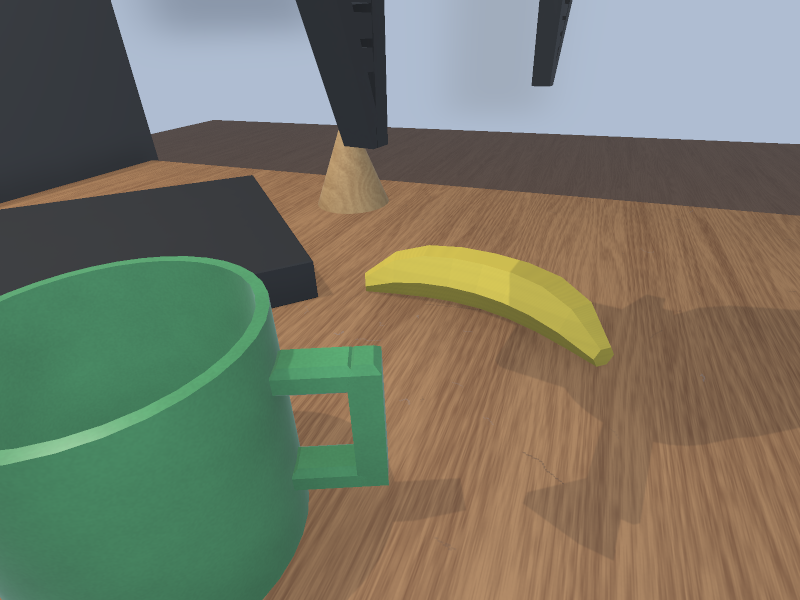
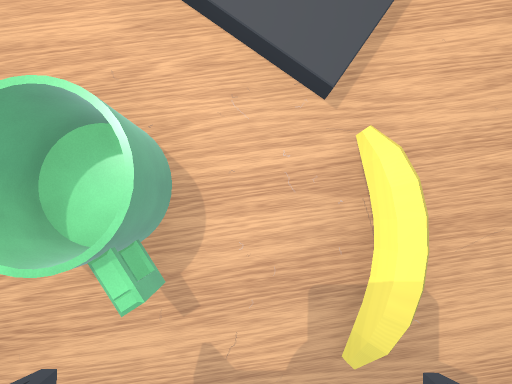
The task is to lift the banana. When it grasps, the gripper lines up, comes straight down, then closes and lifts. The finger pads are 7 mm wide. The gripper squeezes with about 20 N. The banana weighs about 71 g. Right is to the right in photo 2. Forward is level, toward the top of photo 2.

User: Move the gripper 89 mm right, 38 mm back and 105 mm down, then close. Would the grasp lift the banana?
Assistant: No.

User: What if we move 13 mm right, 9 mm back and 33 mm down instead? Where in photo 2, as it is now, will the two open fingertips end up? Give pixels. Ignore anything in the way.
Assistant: (137, 364) and (417, 367)

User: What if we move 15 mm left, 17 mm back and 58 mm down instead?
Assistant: (88, 358) and (327, 360)
